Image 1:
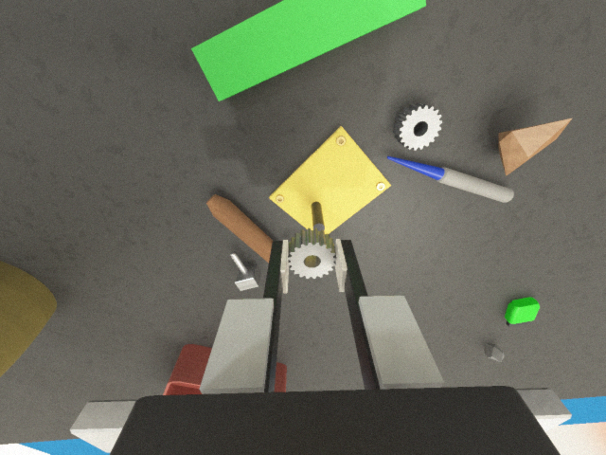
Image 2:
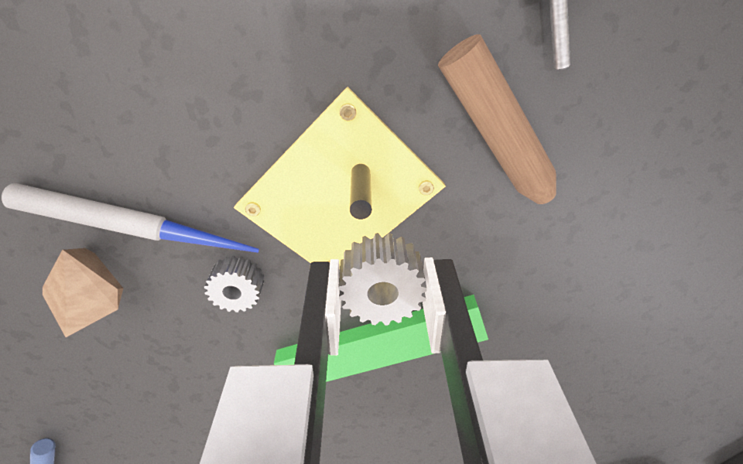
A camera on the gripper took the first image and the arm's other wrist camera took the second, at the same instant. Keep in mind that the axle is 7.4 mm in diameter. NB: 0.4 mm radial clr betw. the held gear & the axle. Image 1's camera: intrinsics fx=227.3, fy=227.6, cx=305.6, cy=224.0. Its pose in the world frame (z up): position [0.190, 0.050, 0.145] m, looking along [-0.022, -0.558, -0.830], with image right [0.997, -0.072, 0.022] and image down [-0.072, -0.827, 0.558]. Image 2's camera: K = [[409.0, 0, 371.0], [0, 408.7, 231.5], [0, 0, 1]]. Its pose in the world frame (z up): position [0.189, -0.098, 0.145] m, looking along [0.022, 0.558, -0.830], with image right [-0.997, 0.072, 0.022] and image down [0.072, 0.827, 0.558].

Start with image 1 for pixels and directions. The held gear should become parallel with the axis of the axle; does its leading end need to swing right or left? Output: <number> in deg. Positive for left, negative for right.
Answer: 0.0

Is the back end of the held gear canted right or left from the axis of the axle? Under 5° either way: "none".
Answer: none

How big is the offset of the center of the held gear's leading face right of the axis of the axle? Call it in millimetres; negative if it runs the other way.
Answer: -5.2

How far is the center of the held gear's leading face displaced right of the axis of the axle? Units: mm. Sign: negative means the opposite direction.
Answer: -5.2

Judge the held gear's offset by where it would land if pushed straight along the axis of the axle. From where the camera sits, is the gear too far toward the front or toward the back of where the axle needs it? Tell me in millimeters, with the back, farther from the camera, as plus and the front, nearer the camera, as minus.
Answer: -5.5 mm

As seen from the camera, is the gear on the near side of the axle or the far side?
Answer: near
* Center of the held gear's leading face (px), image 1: (311, 246)
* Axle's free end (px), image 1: (318, 228)
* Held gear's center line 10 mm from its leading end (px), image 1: (312, 259)
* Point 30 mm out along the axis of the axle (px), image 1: (323, 262)
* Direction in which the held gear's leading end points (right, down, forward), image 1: [-0.02, -0.56, 0.83]
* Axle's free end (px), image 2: (360, 210)
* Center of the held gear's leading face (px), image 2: (381, 266)
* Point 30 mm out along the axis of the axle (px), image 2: (360, 268)
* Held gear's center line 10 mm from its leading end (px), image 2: (382, 290)
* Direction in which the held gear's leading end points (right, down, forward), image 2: [-0.02, -0.56, 0.83]
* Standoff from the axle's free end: 23.1 mm
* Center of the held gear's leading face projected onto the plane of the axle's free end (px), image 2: (378, 222)
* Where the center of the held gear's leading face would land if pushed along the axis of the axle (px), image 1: (309, 221)
